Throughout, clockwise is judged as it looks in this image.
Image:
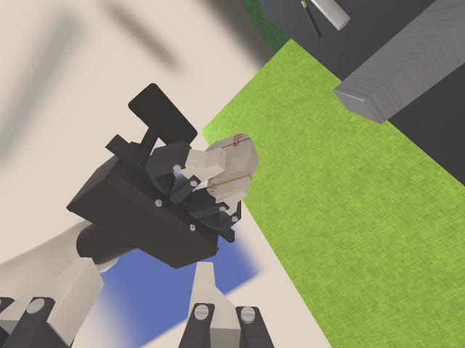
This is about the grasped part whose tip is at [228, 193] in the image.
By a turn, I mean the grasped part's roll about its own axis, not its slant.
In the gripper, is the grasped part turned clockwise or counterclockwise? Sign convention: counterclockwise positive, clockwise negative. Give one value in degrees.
-14
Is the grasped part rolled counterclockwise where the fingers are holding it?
no
